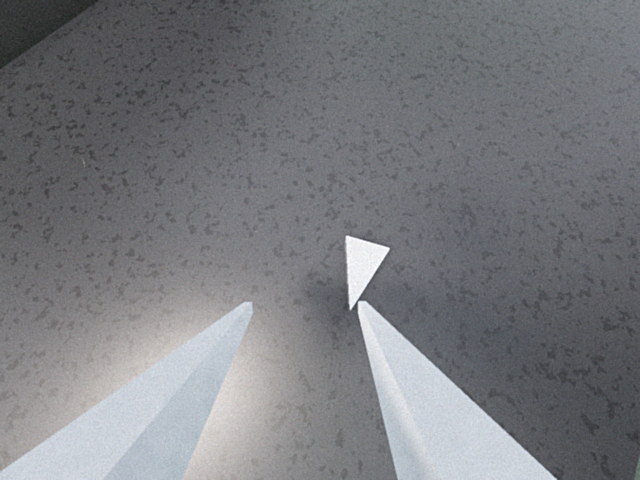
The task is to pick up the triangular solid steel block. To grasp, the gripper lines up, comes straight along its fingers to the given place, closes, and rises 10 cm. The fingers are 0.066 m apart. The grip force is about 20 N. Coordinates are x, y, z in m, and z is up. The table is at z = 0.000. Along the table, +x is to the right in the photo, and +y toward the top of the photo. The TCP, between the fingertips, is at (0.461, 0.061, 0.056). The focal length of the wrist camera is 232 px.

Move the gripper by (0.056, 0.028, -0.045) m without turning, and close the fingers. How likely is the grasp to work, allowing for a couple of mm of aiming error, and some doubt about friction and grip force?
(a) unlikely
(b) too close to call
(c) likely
b

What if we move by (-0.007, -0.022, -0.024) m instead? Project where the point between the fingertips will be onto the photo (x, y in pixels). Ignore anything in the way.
(297, 340)

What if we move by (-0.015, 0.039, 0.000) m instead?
(284, 246)
